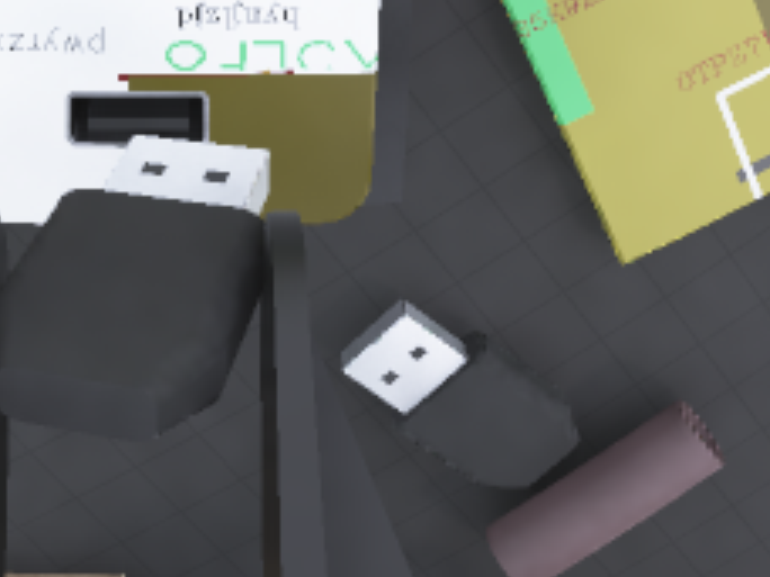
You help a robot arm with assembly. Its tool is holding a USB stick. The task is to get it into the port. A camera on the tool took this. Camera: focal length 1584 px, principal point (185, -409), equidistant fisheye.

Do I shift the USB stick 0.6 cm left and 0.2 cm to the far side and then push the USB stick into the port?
No. Swing the USB stick's tail end 14.5° right and 2.6° to the near side, pivoting on its tip. Then make that move, and guide it straight in.

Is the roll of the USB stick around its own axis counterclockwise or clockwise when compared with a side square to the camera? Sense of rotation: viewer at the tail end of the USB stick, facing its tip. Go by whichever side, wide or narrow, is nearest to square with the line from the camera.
counterclockwise

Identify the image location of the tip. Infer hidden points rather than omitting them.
(201, 163)

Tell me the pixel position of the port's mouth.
(137, 119)

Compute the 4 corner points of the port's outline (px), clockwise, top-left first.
(70, 95), (203, 96), (203, 142), (71, 142)

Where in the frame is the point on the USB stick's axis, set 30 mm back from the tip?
(97, 362)

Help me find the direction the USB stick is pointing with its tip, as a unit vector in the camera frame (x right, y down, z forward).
[0.25, -0.16, 0.96]

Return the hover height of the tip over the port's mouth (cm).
1.3 cm

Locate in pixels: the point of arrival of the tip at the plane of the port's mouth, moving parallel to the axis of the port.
(200, 99)
